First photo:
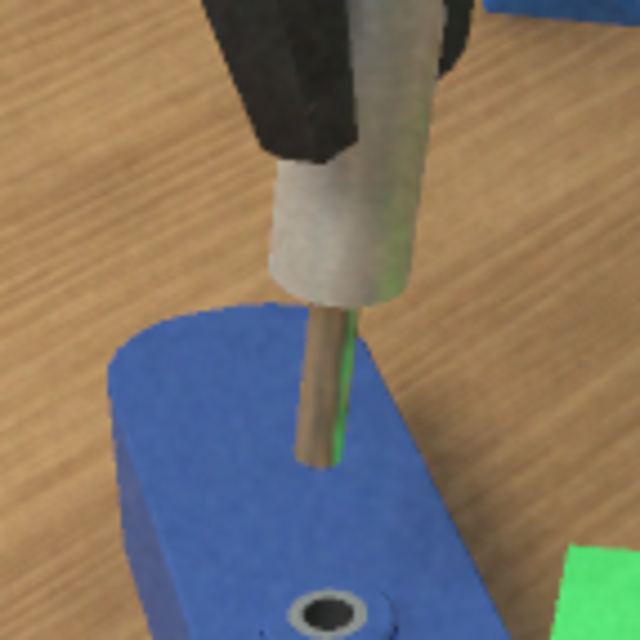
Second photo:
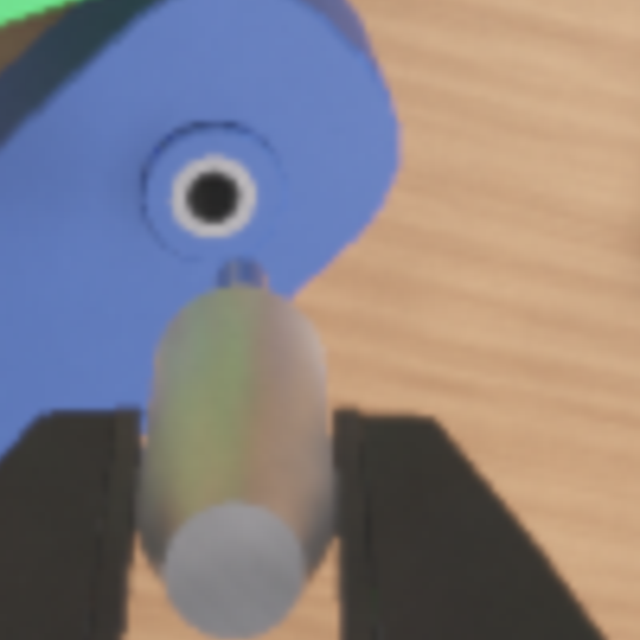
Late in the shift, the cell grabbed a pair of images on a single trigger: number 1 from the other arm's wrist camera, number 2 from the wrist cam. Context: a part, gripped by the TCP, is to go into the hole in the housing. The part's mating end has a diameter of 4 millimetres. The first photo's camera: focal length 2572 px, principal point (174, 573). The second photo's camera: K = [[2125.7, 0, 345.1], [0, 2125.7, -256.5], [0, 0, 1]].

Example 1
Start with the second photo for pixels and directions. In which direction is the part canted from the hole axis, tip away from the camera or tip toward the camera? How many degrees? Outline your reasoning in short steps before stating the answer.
If it were straight, the part would be seen about 24° from end-on
It's seen about 18° from end-on
Its tail end leans 24 - 18 = 6° toward the camera, so its tip points away from the camera
Answer: 6° away

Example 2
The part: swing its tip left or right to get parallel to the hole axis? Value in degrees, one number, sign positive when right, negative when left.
-3

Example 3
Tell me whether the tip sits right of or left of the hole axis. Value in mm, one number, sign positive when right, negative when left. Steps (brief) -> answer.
Tip at (241, 282), hole at (213, 197)
Gap along the axis ≈ 17.3 mm
Pushed straight in, it lands at (228, 193)
Its miss has a component of 15.7 px right
Scale that way ≈ 12.49 px/mm
Offset = 15.7 / 12.49 = 1.3 mm
Answer: +1.3
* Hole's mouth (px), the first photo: (328, 614)
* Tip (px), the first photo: (317, 459)
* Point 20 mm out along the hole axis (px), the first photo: (320, 423)
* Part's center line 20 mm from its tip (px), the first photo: (341, 248)
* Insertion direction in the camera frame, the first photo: [0.07, 0.79, 0.61]
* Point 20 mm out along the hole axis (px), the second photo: (226, 302)
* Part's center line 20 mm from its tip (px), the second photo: (239, 380)
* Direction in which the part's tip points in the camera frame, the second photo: [-0.04, -0.06, 1.00]
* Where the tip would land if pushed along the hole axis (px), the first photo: (324, 623)

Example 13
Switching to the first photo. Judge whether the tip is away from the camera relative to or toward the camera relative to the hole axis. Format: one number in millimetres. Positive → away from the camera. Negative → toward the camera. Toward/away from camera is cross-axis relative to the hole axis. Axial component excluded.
-1.2

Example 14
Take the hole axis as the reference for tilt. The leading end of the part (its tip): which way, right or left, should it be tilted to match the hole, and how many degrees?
Right, 7°

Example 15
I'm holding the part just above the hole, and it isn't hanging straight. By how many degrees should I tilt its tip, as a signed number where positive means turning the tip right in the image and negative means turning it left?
7°
